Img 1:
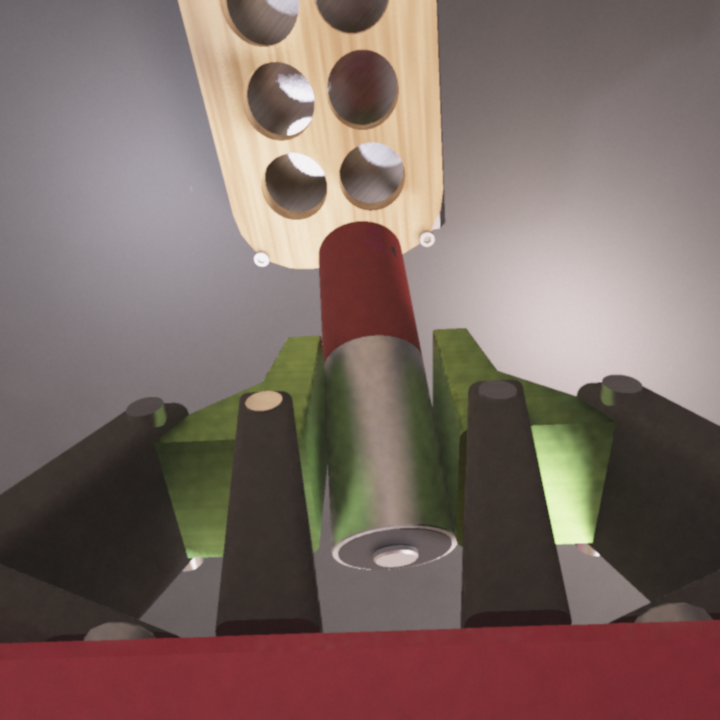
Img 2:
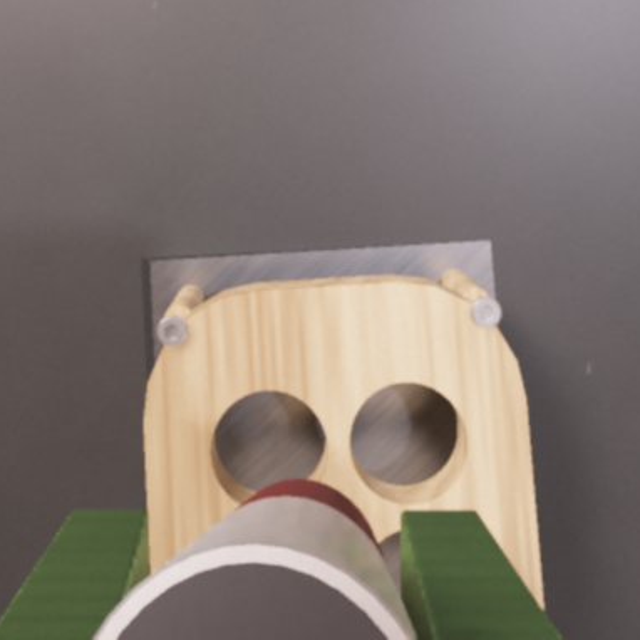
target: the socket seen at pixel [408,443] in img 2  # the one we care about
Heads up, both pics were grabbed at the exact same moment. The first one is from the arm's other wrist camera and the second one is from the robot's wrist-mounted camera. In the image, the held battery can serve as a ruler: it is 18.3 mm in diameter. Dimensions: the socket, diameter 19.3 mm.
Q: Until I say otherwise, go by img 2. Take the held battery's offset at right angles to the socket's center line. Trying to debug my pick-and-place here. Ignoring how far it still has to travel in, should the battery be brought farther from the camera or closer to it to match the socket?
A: Farther
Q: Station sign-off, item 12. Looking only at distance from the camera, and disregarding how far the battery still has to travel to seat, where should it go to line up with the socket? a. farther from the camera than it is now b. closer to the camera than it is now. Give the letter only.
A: a
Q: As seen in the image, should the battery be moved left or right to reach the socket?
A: Right
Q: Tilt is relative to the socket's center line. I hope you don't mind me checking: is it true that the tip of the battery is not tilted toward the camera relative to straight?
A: Yes
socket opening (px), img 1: (294, 187)
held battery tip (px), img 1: (359, 254)
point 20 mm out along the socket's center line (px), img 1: (287, 209)
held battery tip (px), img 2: (300, 570)
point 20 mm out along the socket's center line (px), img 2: (427, 493)
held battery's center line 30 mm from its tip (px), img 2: (287, 622)
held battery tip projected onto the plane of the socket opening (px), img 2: (296, 427)
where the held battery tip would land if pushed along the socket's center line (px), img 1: (357, 192)
